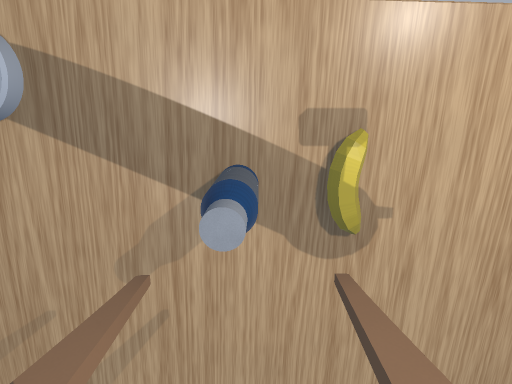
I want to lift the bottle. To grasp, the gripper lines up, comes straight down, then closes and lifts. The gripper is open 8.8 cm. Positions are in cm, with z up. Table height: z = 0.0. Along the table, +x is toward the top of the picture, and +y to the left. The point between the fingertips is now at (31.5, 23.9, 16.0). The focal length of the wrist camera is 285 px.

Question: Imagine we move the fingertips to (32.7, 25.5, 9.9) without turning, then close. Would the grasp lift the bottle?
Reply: Yes
